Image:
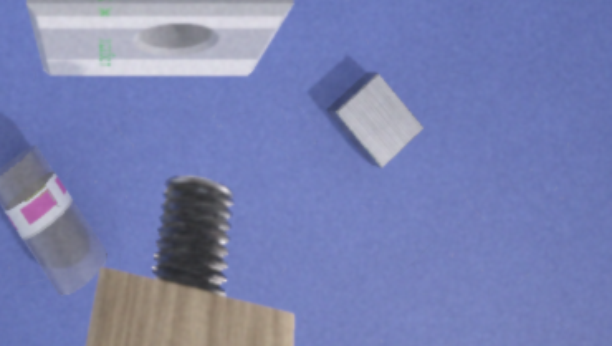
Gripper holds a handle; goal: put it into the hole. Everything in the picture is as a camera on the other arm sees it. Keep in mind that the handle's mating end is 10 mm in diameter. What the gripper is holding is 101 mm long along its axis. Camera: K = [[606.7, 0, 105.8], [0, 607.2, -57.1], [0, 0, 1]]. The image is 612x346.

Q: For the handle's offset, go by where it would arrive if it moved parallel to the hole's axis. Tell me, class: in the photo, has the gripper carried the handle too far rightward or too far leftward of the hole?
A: It has carried it too far rightward.

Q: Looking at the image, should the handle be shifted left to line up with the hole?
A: Yes

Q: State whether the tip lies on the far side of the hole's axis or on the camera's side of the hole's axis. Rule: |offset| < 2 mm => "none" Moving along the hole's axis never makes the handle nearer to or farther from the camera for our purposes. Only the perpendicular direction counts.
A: far side

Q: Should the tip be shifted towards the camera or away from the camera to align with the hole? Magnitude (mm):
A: towards, 4.6 mm

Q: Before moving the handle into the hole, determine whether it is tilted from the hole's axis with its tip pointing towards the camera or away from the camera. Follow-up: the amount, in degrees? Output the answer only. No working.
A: away, 7°

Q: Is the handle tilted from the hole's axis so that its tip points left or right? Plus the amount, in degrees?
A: right, 11°

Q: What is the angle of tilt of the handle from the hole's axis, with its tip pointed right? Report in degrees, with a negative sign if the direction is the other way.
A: 11

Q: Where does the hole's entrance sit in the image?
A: (175, 40)

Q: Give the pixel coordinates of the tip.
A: (199, 186)

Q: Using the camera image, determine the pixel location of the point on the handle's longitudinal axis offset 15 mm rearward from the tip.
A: (184, 307)

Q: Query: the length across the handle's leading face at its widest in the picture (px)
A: 69 px

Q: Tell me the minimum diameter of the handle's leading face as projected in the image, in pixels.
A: 20 px

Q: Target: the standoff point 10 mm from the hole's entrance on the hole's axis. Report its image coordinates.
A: (180, 105)

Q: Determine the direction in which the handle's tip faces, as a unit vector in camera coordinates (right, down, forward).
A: [0.21, -0.79, 0.58]

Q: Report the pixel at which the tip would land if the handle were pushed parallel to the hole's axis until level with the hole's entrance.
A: (189, 50)

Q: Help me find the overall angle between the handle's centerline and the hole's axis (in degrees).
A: 13°
